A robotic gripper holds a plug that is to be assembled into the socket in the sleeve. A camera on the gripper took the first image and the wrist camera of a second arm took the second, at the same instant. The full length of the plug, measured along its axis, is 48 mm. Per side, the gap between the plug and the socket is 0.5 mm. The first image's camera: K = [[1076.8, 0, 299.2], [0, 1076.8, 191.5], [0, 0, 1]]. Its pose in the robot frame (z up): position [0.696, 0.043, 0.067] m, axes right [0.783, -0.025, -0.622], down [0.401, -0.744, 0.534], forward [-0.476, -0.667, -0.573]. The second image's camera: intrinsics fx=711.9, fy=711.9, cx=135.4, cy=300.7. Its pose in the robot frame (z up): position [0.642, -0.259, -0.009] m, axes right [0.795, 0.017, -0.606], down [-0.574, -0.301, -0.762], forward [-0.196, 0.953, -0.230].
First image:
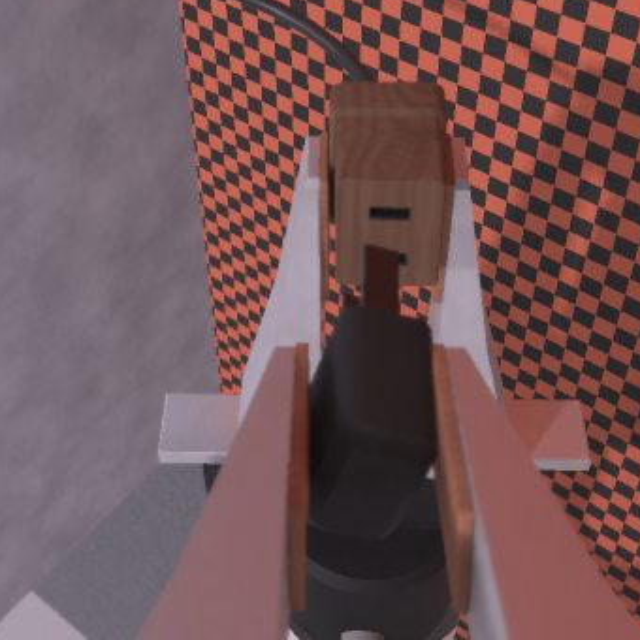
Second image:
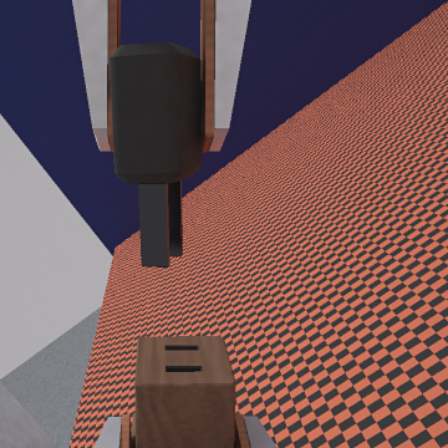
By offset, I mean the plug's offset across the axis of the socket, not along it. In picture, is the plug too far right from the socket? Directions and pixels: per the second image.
No
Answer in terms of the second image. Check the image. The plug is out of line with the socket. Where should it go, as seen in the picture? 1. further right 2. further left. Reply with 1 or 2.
1
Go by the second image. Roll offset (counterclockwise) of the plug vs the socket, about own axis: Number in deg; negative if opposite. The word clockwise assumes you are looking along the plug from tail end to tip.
-16
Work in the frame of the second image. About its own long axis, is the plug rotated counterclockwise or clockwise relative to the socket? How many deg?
16° clockwise
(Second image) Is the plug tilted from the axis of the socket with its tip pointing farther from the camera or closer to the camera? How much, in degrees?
3° closer
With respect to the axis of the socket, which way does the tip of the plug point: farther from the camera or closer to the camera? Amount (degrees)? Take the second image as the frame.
3° closer
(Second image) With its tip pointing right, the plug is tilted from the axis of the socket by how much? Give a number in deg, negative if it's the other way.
1
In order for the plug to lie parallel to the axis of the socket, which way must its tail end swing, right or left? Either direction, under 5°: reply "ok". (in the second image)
ok
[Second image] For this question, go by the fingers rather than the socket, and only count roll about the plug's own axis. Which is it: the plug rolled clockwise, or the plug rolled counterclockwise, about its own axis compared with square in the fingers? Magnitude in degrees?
16° clockwise
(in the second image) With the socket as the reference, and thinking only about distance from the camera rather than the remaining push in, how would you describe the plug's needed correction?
Closer to the camera
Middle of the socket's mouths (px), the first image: [388, 236]
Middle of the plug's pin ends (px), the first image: [369, 274]
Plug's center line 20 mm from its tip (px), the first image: [368, 356]
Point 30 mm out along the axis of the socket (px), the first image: [393, 353]
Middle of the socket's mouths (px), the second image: [182, 357]
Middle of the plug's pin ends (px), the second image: [163, 261]
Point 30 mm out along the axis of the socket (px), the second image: [183, 229]
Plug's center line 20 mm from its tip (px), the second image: [160, 175]
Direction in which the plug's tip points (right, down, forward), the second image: [0.04, 0.97, 0.25]
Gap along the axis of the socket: 20.2 mm
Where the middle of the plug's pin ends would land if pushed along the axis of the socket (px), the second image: [163, 342]
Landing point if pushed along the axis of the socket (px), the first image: [368, 198]
